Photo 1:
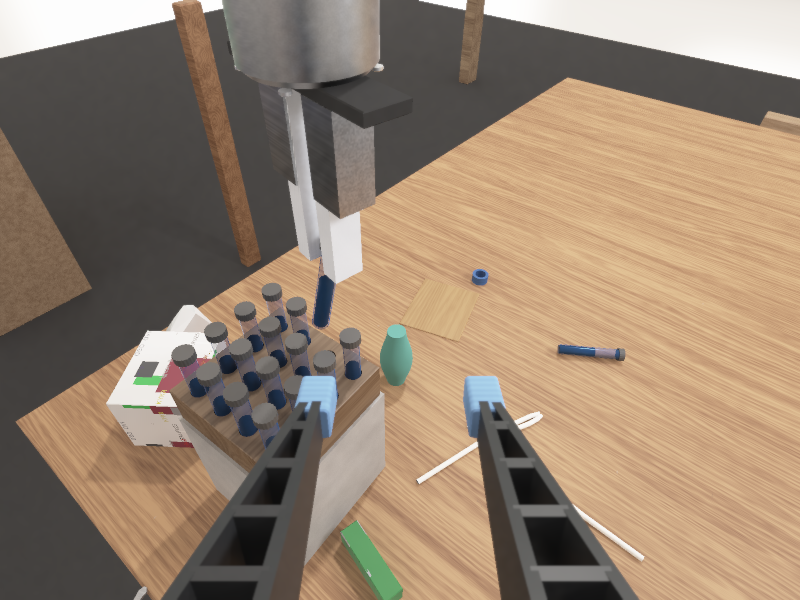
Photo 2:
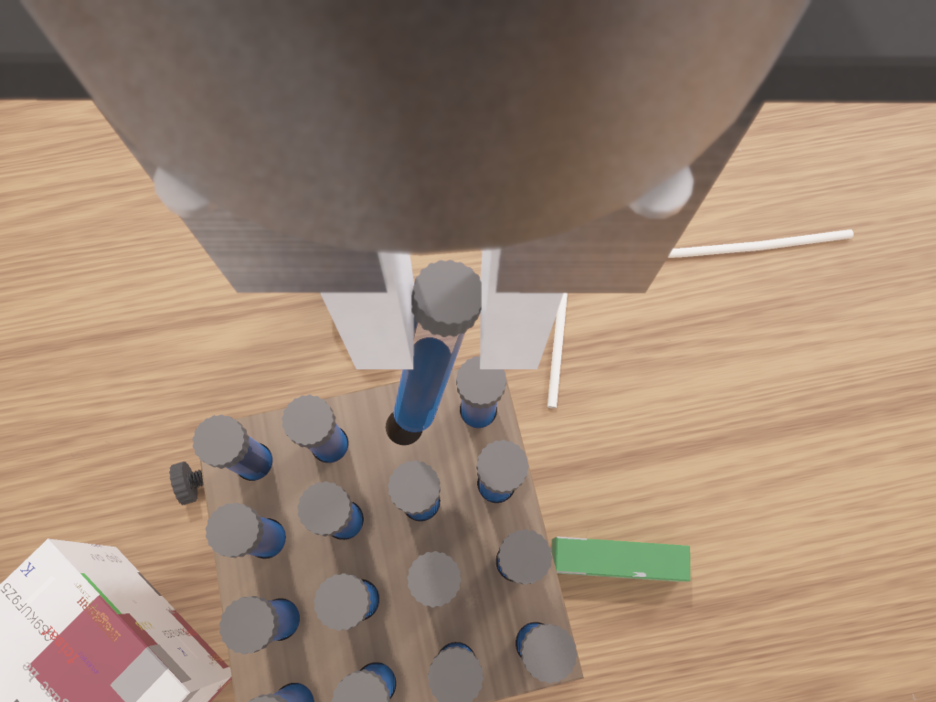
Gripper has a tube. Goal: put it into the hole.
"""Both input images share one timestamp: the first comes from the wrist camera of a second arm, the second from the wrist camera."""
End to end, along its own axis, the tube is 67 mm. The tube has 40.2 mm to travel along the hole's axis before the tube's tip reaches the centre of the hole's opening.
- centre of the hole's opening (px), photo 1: [327, 356]
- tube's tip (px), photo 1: [320, 323]
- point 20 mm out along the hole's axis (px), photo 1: [324, 337]
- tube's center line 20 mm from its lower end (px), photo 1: [323, 301]
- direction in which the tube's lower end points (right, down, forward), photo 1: [-0.21, 0.69, 0.69]
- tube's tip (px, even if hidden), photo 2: [414, 413]
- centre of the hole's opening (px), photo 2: [404, 426]
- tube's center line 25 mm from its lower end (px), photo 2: [424, 377]
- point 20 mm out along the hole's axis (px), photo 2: [399, 413]
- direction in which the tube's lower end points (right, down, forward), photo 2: [-0.16, 0.40, 0.90]
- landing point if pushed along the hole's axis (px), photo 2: [421, 440]
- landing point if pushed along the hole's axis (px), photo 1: [326, 364]
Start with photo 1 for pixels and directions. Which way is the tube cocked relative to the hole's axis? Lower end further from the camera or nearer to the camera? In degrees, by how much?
further, 4 degrees
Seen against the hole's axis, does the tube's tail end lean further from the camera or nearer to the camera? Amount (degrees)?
nearer, 4 degrees
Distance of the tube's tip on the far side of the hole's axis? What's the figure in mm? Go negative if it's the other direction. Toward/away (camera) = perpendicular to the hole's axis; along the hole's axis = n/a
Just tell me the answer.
-6.7
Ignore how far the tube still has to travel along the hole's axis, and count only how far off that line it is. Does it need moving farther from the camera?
Yes.
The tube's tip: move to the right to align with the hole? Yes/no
yes
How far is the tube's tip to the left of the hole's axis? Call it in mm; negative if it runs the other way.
1.4
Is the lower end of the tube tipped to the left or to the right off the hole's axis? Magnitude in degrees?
left, 11 degrees
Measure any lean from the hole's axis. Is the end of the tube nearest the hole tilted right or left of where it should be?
left
